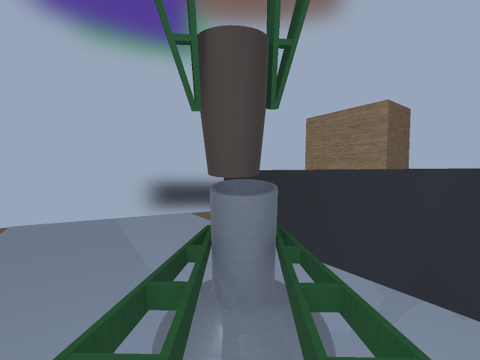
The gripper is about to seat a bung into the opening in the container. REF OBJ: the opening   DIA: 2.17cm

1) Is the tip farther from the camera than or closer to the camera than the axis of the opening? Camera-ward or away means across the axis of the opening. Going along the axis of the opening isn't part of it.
closer

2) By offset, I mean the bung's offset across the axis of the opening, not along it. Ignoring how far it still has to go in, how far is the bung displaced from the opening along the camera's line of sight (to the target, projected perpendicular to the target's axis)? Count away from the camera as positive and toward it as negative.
-3 mm

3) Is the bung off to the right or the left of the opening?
It's off to the left.

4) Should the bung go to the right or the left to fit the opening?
It should go to the right.

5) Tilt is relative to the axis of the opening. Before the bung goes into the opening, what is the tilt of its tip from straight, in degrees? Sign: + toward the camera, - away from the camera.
+2°

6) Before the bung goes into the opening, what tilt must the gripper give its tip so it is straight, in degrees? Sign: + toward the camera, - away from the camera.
-2°
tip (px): (233, 173)
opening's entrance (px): (243, 186)
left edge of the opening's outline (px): (213, 186)
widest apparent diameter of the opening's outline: 61 px
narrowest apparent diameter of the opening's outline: 15 px
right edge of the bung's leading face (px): (259, 173)
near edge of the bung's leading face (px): (233, 177)
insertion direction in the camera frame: [0.00, 0.98, 0.22]
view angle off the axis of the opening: 76 degrees
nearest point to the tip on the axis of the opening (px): (243, 171)
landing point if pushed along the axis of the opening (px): (233, 188)
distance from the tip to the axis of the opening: 4 mm
